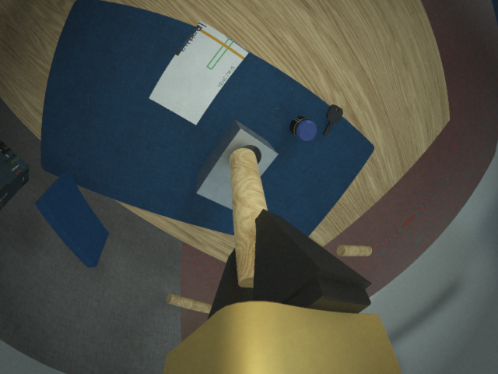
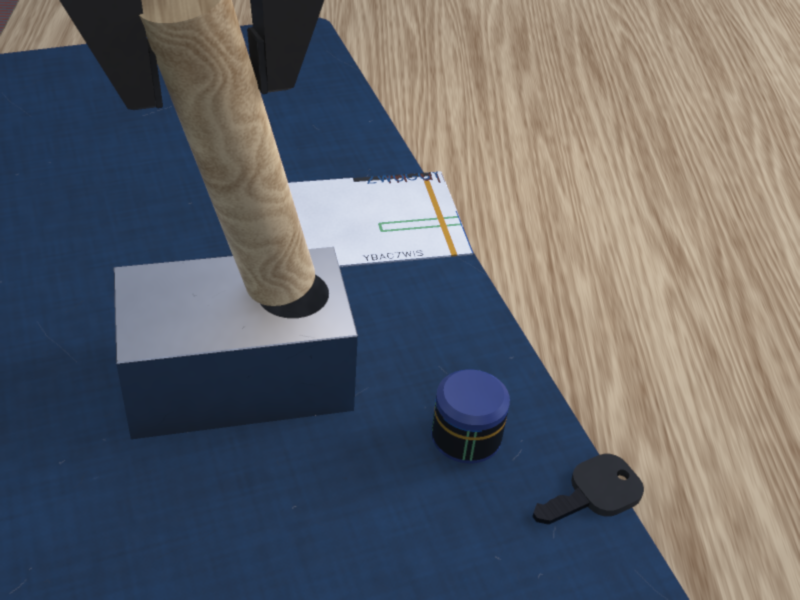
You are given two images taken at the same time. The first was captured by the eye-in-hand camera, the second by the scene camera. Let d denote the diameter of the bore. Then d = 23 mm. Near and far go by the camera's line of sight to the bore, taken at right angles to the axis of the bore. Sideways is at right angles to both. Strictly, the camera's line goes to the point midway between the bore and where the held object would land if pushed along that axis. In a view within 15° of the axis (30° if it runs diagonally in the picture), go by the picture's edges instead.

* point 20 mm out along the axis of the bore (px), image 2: (292, 245)
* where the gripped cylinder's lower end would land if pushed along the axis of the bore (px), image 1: (242, 157)

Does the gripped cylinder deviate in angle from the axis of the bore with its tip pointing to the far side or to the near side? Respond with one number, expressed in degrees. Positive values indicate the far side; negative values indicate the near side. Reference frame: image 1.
-10

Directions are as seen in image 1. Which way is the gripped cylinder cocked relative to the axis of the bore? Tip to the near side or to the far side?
near side
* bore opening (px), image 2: (293, 293)
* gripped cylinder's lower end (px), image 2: (280, 278)

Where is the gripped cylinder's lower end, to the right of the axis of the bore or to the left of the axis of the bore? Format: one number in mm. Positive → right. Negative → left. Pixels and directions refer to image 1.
-5.3

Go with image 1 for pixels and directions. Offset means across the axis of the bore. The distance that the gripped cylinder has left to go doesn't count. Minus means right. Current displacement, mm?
5.3 mm
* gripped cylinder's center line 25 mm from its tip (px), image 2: (261, 224)
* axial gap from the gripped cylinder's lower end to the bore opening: 2.7 mm
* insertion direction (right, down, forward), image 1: [-0.20, -0.53, 0.82]
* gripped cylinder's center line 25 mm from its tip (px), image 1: (245, 178)
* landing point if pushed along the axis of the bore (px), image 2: (280, 284)

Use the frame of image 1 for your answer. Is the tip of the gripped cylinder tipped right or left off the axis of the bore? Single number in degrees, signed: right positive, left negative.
9

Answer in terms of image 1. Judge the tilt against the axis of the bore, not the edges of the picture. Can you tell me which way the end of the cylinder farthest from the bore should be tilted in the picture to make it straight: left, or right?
Right
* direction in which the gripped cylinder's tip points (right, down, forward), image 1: [-0.11, -0.71, 0.70]
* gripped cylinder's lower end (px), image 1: (242, 159)
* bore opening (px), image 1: (248, 157)

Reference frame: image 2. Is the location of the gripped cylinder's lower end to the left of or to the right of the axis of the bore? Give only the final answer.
left

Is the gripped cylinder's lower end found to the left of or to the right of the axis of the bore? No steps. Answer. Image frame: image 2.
left

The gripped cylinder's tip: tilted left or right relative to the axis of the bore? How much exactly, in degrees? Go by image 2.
12 degrees right

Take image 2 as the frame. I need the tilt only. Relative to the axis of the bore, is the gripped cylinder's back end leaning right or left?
left
